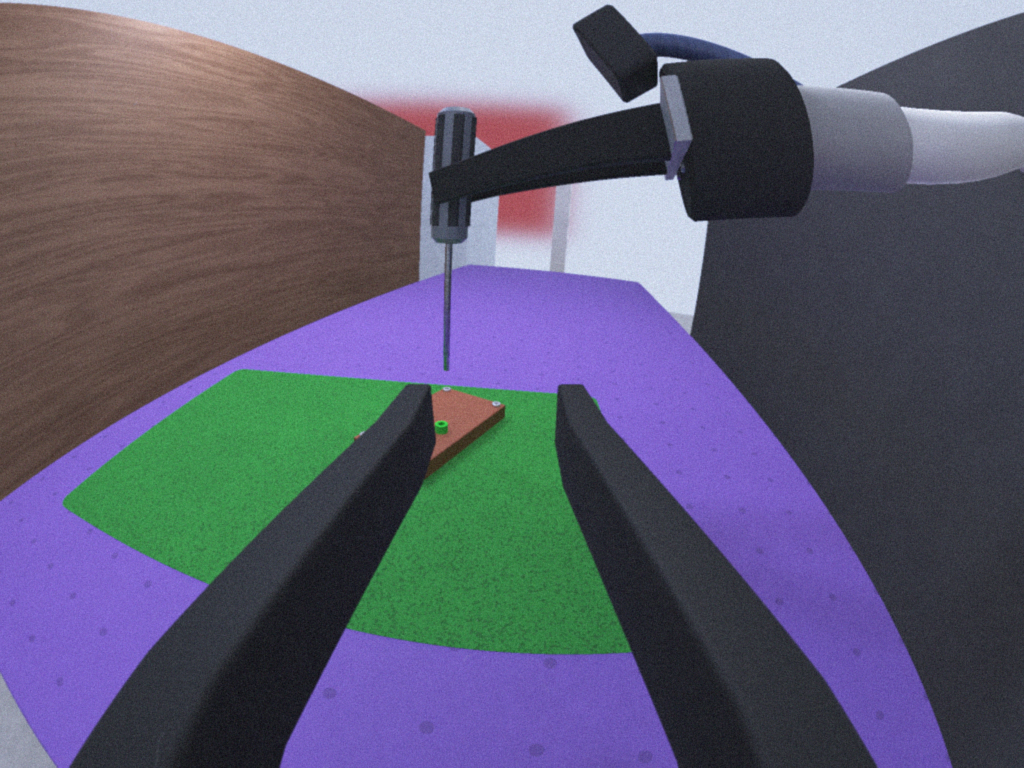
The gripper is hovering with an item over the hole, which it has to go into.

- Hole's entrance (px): [441, 423]
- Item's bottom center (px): [446, 370]
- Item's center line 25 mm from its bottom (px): [446, 332]
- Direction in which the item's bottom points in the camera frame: [-0.07, 0.90, 0.43]
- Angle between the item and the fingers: 74°
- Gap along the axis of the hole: 42 mm
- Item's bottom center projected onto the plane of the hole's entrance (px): [446, 427]
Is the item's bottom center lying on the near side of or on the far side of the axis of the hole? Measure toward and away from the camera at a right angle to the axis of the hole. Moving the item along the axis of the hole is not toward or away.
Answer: Near side
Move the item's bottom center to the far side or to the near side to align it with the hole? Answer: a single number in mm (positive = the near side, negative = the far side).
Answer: -6
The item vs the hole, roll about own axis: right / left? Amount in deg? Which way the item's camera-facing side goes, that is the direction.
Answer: Hard to tell from this view: somewhere between 42° left and 27° right. I'd look again from closer, or from another side.
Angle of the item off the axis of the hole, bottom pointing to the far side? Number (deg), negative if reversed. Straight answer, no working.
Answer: 3
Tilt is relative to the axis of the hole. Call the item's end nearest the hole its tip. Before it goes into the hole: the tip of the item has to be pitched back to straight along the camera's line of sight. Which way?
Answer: Toward the lens
